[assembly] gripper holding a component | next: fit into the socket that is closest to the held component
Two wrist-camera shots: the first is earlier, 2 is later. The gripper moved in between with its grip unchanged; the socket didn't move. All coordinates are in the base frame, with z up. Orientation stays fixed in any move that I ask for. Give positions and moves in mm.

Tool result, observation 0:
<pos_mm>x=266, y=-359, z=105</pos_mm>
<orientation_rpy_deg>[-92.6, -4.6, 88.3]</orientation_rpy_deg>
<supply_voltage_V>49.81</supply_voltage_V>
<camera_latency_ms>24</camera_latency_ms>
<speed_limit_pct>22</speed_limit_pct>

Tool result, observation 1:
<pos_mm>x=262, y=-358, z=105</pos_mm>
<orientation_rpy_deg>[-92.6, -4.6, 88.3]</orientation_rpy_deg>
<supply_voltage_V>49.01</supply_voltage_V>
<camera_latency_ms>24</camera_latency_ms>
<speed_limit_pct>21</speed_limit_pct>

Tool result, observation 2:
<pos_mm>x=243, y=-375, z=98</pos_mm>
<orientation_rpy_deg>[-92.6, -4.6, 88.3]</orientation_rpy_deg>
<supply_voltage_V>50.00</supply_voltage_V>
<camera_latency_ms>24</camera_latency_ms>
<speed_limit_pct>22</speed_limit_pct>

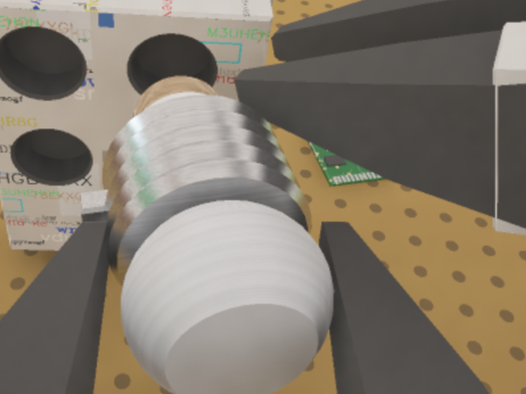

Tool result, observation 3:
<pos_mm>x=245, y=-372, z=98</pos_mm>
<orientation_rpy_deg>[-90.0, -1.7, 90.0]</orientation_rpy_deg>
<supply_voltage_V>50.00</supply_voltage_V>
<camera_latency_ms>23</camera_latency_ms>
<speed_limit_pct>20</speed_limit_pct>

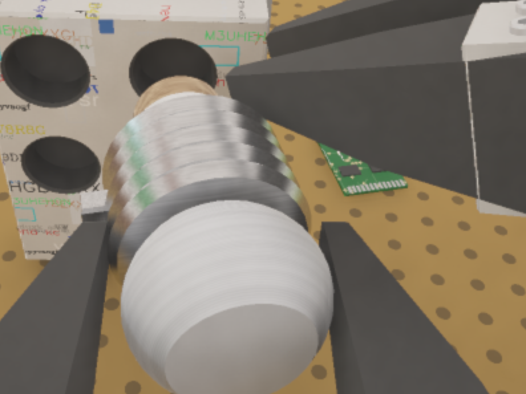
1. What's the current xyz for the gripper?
x=245, y=-372, z=98
